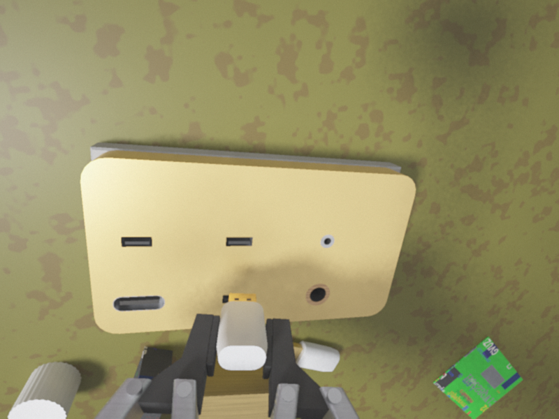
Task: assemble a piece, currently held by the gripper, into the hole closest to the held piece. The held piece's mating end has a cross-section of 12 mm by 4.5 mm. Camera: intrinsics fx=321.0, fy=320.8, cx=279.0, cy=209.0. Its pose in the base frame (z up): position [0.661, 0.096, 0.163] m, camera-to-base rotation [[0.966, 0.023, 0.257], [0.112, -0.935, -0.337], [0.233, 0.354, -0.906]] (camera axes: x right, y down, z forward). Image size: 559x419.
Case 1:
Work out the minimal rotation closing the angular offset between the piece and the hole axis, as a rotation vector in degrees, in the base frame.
[8, 8, 0]
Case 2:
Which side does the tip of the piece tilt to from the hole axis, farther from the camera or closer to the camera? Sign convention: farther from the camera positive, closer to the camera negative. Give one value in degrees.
9
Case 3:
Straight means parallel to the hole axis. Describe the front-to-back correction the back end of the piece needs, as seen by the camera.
Leaning away from the camera
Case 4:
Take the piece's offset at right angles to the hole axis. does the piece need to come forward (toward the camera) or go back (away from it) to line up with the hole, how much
back, 7.8 mm
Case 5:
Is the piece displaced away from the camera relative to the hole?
No
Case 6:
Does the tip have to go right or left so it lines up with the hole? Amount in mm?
3.5 mm left
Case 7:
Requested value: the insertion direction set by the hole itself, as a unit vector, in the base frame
[0.00, 0.00, -1.00]
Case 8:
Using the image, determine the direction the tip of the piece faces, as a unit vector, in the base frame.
[0.14, -0.13, -0.98]
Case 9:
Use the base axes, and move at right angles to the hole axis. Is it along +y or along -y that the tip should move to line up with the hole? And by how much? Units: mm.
8.4 mm -y
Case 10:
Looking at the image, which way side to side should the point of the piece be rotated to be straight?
Left
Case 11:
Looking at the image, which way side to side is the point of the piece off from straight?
Right
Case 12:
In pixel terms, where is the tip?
[242, 297]
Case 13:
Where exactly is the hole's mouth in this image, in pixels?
[234, 298]
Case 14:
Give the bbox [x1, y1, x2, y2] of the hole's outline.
[222, 294, 247, 303]
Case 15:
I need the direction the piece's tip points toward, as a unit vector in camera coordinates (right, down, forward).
[-0.11, -0.22, 0.97]
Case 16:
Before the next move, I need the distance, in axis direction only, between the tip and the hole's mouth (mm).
11.1
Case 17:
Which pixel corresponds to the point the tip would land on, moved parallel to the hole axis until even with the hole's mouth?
[239, 283]
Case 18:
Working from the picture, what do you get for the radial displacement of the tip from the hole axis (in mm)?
8.6
